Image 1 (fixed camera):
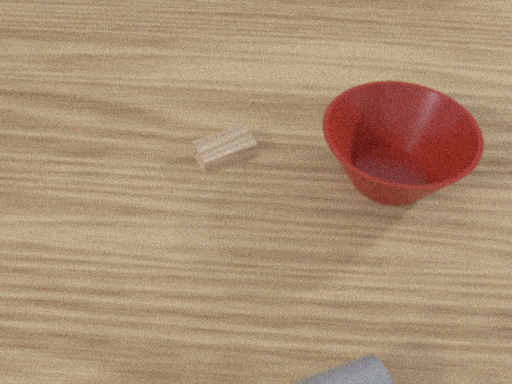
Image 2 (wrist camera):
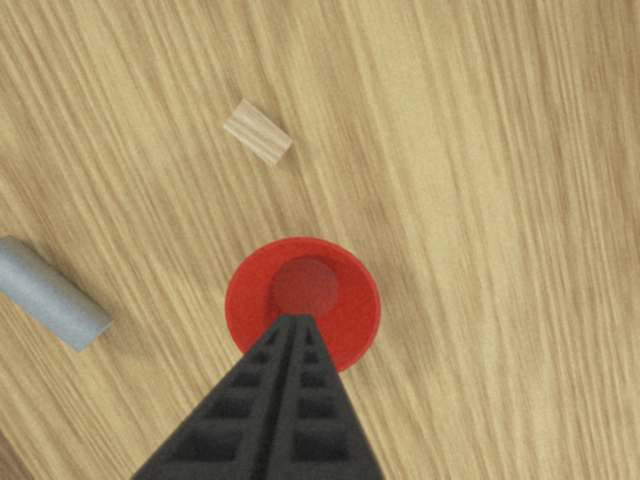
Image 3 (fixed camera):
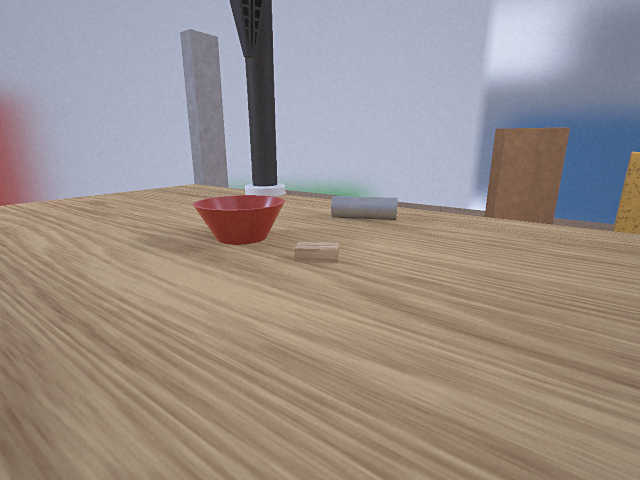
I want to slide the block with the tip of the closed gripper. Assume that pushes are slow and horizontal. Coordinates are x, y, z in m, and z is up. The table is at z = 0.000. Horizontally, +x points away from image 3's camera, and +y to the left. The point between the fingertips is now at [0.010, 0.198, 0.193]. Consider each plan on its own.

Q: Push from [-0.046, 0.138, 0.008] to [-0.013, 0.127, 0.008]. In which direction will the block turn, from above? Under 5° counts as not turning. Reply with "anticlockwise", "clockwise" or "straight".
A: anticlockwise

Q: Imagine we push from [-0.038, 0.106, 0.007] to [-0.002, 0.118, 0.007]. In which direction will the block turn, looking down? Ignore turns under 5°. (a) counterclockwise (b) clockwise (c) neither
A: a

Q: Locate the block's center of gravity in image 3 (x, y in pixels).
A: [317, 252]
